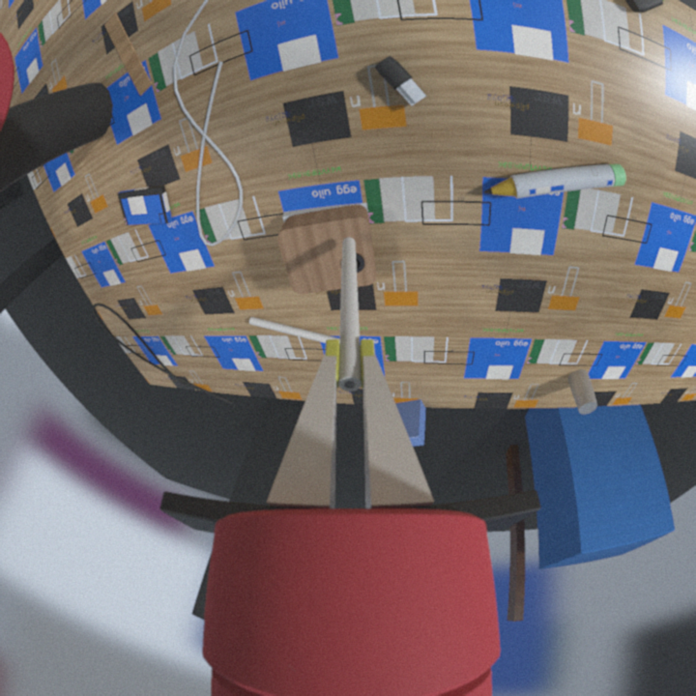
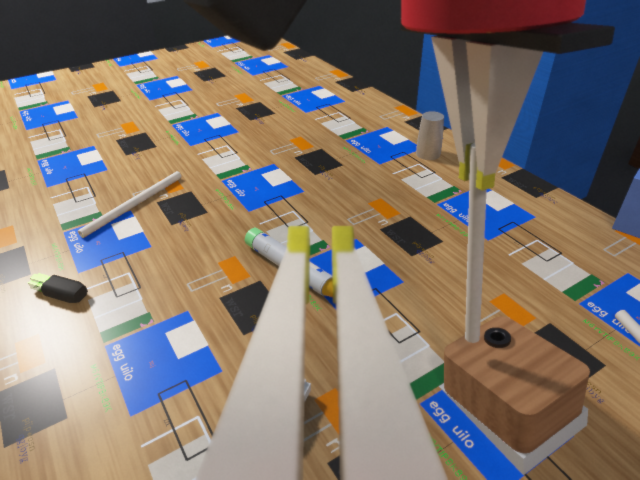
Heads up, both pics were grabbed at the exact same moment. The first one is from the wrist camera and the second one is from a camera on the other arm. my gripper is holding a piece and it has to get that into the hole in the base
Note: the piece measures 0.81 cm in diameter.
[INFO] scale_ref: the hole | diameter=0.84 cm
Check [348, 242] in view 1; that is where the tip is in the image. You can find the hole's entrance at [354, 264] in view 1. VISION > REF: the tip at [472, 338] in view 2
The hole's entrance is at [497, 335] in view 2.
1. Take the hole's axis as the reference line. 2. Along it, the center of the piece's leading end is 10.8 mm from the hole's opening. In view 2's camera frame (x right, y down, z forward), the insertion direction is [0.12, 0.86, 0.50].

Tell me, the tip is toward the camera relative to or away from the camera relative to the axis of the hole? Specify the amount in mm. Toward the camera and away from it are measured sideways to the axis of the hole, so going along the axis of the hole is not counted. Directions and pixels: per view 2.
17 mm toward

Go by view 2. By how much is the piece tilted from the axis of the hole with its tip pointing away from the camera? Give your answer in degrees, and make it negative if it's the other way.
0

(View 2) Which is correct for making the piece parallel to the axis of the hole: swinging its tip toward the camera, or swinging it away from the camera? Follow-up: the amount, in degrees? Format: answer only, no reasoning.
0 degrees

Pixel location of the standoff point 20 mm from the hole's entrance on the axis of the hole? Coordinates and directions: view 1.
[354, 278]

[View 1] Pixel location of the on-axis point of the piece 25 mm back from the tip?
[348, 260]

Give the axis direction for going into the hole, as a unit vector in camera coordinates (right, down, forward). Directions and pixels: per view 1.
[-0.01, -0.69, 0.72]

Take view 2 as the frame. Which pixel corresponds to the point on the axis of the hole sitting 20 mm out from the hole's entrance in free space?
[499, 309]

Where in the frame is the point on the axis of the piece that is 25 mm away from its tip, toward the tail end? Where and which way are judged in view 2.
[473, 303]

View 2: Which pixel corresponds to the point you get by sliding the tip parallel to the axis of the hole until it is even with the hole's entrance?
[471, 351]

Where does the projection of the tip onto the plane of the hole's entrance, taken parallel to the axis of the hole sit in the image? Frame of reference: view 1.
[348, 236]

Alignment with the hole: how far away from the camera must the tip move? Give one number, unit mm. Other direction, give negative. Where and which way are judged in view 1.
22

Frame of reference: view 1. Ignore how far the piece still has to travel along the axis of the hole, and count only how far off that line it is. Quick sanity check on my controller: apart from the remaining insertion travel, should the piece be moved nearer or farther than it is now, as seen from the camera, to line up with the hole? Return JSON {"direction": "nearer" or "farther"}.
{"direction": "farther"}
